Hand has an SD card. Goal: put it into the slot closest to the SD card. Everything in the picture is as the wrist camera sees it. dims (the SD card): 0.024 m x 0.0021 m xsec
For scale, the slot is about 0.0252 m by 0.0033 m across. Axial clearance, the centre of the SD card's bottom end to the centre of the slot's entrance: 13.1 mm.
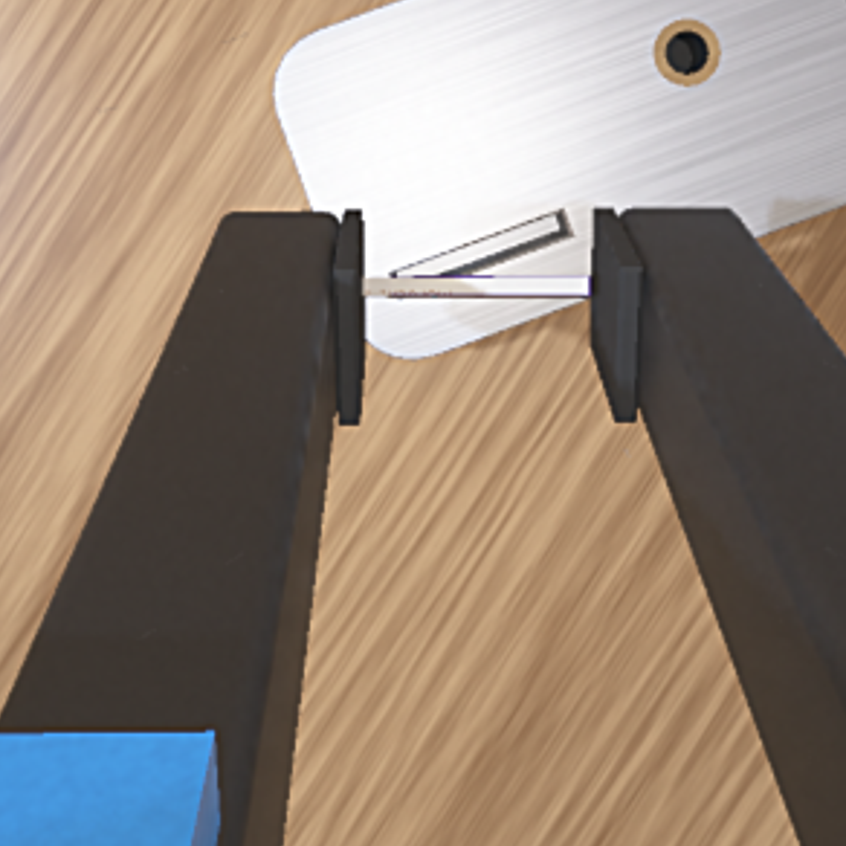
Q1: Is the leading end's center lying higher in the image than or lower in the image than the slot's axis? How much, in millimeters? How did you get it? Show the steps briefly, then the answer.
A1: Leading end at (496, 290), slot at (481, 254)
Gap along the axis ≈ 13.1 mm
Pushed straight in, it lands at (490, 280)
Its miss has a component of 25.8 px toward the bottom of the picture
Scale that way ≈ 7.16 px/mm
Offset = 25.8 / 7.16 = 3.6 mm
So: 3.6 mm lower
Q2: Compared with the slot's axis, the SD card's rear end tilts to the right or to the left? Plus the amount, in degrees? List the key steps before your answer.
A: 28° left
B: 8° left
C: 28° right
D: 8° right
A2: Leading end at (496, 290)
30 mm back along its center line: (476, 286)
If it were straight, that would be at (515, 320)
The difference has a component of 38.8 px to the left
At about 9.45 px/mm, that's 38.8 / 9.45 = 4.1 mm
Its rear end leans asin(4.1 / 30) = 8° that way, so its leading end points to the right
So: B
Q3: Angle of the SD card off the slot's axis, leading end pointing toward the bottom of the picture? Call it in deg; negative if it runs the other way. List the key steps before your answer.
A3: Leading end at (496, 290)
30 mm back along its center line: (476, 286)
If it were straight, that would be at (515, 320)
The difference has a component of 34.3 px toward the top of the picture
At about 9.45 px/mm, that's 34.3 / 9.45 = 3.6 mm
Its rear end leans asin(3.6 / 30) = 7° that way, so its leading end points toward the bottom of the picture
So: 7
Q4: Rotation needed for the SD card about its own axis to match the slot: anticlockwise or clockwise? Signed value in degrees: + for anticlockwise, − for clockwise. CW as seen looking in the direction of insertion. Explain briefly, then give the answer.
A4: Across its leading end, its midline runs from (496, 282) to (497, 298)
Matched to the slot, that would run from (494, 282) to (499, 298)
So it's rolled about 20° clockwise
So: 20
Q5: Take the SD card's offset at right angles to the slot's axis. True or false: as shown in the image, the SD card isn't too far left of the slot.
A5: True
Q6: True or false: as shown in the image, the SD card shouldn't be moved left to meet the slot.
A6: False
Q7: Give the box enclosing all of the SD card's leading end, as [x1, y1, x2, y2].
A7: [405, 281, 590, 298]
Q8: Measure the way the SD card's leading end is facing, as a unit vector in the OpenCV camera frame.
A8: [0.14, 0.12, 0.98]
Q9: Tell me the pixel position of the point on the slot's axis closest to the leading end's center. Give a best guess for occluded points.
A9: (486, 262)
